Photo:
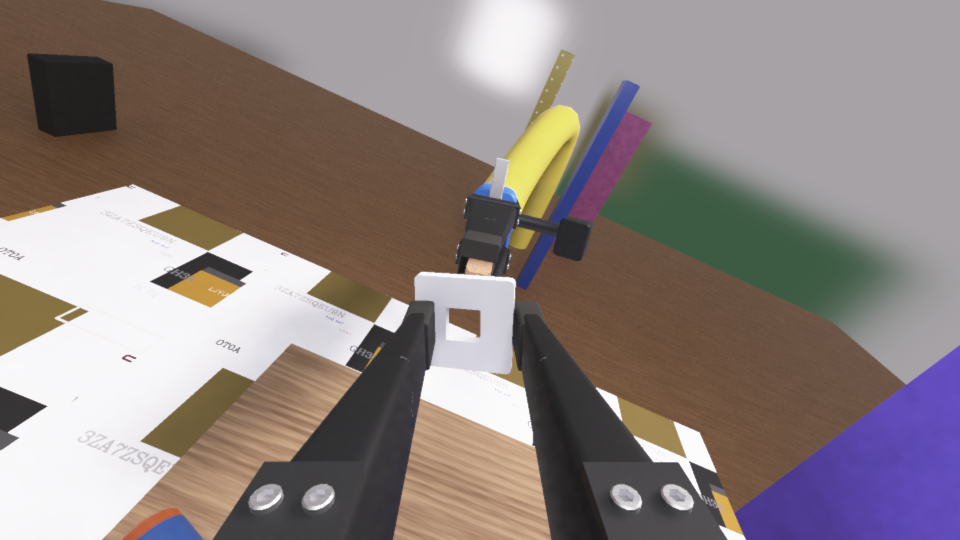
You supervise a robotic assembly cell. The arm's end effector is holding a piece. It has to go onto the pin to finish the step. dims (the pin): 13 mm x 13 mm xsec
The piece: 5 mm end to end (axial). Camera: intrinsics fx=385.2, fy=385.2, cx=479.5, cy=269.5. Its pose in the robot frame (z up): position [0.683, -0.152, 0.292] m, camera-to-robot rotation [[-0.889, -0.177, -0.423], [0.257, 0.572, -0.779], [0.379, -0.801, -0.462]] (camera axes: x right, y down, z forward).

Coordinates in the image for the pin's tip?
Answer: (476, 281)
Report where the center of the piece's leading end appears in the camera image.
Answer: (465, 320)
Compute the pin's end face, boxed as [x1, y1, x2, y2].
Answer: [465, 271, 486, 291]
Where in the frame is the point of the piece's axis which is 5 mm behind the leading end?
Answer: (463, 325)
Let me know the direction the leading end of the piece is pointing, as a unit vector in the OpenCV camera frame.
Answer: [0.18, -0.26, 0.95]
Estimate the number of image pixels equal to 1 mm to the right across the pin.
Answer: 2.0
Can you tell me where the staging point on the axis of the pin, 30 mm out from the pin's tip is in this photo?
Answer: (469, 303)
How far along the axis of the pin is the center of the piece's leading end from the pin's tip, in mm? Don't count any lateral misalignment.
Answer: 29.3 mm
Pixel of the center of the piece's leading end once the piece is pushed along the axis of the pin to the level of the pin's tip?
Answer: (472, 297)
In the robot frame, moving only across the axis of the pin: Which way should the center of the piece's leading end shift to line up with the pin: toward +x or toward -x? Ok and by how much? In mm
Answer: +x, 0.8 mm
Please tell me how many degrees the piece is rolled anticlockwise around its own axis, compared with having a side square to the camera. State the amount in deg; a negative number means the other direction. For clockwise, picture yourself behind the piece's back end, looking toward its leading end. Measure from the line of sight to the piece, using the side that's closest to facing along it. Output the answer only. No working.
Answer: +26
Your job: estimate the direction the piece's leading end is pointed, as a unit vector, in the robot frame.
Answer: [-0.51, -0.84, -0.16]
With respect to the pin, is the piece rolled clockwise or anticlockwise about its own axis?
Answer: anticlockwise
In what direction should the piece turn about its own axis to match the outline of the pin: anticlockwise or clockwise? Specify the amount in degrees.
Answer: clockwise, 10°
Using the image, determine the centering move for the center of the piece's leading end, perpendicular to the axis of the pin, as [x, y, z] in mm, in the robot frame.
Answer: [0.8, -2.0, 8.3]
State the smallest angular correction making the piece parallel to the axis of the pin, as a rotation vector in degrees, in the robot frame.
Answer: [0, -1, 5]
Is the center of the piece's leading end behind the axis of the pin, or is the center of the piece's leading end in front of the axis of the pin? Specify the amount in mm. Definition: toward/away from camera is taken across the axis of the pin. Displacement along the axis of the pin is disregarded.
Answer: behind, 8.5 mm
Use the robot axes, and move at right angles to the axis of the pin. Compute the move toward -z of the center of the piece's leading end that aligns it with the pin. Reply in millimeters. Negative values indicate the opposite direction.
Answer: -8.3
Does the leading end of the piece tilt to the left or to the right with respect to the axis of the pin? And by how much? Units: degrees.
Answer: right, 6°
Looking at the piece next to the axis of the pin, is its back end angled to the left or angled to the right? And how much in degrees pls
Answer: left, 6°
